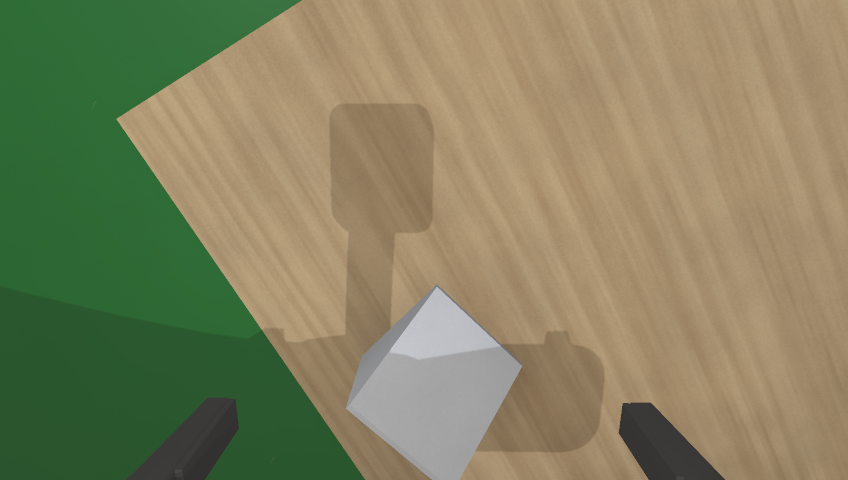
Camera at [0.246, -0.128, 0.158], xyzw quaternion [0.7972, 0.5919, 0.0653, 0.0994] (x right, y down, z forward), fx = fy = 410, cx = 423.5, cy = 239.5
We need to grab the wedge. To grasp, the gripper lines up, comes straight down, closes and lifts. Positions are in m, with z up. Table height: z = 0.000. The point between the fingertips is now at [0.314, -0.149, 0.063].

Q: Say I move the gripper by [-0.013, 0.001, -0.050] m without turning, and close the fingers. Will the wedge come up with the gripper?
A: No

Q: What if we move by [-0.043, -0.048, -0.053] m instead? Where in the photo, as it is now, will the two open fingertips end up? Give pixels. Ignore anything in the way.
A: [140, 259] and [408, 261]

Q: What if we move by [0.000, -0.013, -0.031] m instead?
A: [244, 364] and [542, 367]

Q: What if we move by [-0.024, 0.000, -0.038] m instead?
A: [260, 283] and [556, 285]

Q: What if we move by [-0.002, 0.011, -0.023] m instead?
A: [299, 354] and [619, 357]

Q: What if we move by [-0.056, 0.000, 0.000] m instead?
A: [144, 215] and [574, 217]
